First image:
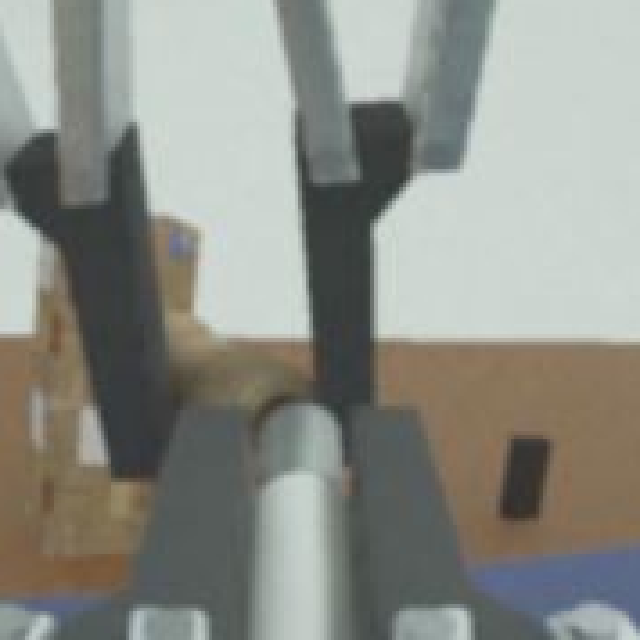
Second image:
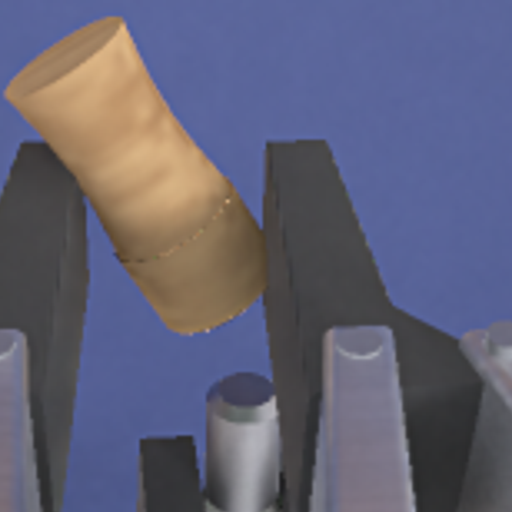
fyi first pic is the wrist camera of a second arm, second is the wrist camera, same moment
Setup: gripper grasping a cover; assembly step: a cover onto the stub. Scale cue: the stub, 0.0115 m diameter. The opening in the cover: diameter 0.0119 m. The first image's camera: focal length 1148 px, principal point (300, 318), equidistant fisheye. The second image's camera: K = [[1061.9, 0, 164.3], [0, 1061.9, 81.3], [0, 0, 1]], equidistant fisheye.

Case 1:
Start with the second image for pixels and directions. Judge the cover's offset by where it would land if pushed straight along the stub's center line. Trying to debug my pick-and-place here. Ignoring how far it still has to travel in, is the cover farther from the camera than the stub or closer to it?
Farther
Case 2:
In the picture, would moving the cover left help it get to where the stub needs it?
No
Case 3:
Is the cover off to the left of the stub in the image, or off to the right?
It's off to the left.
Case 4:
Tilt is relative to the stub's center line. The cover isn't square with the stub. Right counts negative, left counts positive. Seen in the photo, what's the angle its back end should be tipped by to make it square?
-31.0°
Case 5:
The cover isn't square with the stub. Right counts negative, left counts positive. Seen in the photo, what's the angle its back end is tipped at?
31.0°
